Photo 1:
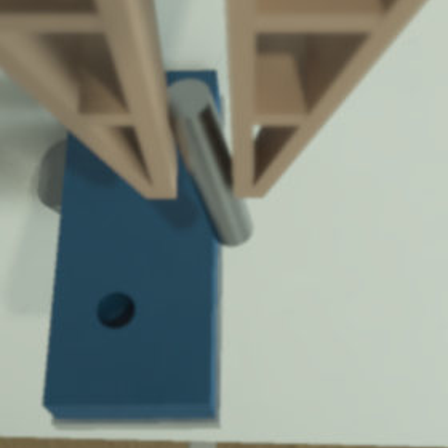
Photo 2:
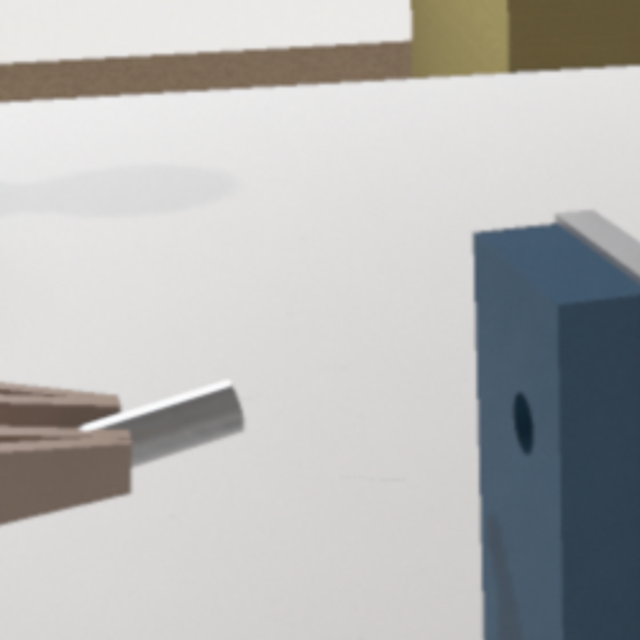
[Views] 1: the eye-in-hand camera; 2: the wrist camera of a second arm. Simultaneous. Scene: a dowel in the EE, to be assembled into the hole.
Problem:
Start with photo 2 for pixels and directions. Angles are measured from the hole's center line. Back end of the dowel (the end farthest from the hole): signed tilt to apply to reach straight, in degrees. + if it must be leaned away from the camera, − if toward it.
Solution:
4.9°

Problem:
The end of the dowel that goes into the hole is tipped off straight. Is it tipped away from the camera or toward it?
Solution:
away

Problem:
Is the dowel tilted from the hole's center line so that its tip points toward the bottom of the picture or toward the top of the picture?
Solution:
Up

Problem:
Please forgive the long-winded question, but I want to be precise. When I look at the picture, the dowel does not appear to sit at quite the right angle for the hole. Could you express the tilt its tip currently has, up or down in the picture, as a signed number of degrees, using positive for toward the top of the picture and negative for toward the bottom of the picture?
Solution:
+10.2°

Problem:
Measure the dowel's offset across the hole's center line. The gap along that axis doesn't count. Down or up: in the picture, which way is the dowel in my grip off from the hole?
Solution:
up

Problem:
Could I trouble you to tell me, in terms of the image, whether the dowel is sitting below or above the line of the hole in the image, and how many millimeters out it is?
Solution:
Above, 6.6 mm

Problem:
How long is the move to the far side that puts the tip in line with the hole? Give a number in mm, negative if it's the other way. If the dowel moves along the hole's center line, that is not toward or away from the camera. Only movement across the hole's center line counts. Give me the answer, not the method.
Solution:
-23.4
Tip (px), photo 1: (233, 229)
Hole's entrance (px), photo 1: (116, 310)
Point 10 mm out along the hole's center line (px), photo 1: (106, 291)
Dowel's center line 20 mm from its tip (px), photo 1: (205, 152)
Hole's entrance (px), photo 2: (523, 423)
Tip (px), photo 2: (234, 406)
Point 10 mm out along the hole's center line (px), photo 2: (441, 434)
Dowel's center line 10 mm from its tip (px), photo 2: (158, 430)
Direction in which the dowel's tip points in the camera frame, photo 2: [0.90, -0.27, 0.35]
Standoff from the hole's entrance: 29.8 mm
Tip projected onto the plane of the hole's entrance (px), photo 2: (463, 376)
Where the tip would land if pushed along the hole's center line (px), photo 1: (242, 296)

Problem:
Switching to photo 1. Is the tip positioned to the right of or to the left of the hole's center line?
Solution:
Right

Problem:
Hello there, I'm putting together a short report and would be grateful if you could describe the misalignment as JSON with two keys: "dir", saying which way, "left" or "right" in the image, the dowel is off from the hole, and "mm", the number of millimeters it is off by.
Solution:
{"dir": "right", "mm": 23.8}
